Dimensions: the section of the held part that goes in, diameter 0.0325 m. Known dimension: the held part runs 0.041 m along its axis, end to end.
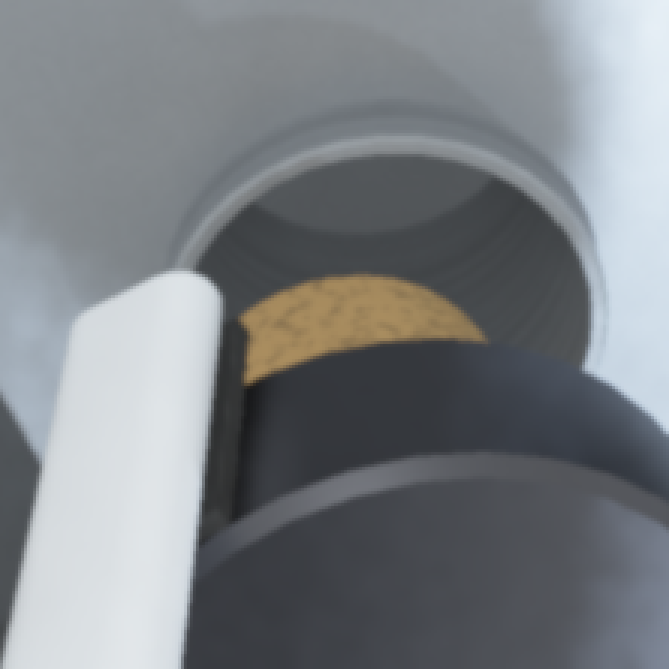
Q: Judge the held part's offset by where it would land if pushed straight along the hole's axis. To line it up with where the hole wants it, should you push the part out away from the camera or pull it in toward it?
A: Pull in
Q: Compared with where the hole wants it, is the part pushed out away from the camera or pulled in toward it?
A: Pushed out
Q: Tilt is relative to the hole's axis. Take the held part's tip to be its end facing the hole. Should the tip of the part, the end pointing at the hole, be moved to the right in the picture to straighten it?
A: Yes
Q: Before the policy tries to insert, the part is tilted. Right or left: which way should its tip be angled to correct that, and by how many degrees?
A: Right, 6 degrees
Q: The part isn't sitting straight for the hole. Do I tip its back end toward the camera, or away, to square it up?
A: Away
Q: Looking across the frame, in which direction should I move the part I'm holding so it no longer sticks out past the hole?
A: To the right.
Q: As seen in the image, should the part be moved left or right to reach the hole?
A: Right
